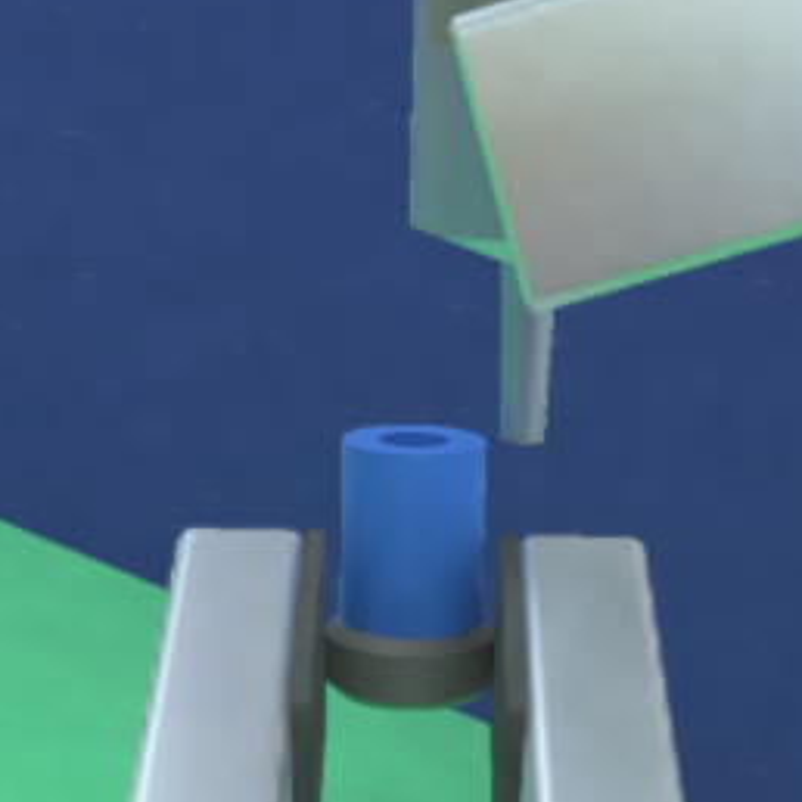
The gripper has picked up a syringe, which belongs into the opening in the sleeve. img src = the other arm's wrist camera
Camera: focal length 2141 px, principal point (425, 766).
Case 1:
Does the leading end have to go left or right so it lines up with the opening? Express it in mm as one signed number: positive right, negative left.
-9.9
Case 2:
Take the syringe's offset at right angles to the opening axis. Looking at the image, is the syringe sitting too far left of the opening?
No
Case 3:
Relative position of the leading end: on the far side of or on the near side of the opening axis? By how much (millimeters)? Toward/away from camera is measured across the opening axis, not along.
0.7 mm to the far side
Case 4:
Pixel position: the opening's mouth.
(414, 439)
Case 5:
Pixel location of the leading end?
(522, 439)
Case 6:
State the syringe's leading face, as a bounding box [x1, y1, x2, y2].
[501, 434, 543, 443]
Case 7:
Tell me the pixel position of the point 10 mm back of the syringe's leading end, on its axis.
(527, 329)
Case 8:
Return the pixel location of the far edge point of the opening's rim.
(415, 432)
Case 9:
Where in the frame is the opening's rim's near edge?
(413, 447)
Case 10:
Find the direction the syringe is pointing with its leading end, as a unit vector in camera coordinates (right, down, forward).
[-0.03, 0.93, 0.36]
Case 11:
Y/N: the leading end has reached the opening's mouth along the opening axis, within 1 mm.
yes
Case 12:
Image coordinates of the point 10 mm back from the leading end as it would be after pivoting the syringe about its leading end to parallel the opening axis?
(526, 329)
